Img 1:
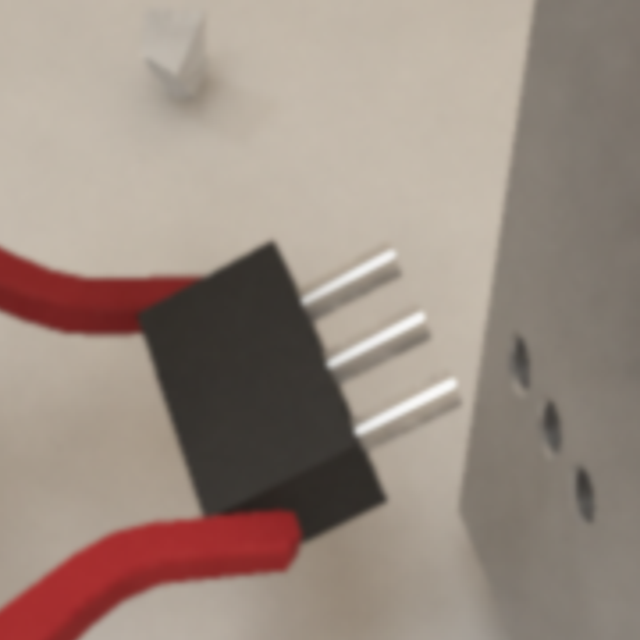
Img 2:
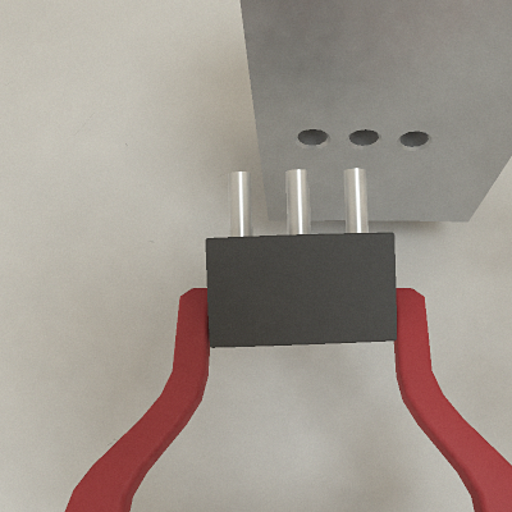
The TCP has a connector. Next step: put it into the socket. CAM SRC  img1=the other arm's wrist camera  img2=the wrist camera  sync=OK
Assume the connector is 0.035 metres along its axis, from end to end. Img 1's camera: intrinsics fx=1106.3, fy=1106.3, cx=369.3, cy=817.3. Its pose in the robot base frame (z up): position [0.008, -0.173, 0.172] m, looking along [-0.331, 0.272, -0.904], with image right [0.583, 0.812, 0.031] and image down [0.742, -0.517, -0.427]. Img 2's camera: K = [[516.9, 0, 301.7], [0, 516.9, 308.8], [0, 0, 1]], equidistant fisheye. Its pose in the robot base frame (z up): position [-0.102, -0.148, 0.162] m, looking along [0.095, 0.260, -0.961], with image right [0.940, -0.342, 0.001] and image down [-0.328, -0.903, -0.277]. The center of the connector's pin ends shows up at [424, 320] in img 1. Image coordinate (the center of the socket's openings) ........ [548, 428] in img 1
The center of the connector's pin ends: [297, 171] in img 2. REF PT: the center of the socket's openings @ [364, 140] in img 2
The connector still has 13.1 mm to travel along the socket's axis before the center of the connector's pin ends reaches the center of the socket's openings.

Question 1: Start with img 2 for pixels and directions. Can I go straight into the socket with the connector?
No. Swing the connector's back end 21° toward the camera, pivoting on its leading end. Shift the connector 15 mm right and 8 mm away from the camera. Then slide it straight in.
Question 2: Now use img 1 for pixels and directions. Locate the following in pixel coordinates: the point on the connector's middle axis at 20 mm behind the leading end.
[288, 391]
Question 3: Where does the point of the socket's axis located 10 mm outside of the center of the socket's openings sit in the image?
[477, 443]
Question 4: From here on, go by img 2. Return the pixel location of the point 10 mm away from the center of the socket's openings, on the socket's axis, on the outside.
[367, 176]
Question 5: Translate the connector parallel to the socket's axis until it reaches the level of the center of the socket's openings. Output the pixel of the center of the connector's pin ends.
[296, 121]
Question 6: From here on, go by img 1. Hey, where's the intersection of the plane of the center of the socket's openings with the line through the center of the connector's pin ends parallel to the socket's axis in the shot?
[517, 303]
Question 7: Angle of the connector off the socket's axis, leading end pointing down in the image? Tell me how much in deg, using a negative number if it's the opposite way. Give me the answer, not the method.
-15
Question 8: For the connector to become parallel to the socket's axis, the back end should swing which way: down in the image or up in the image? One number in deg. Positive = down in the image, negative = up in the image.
-15
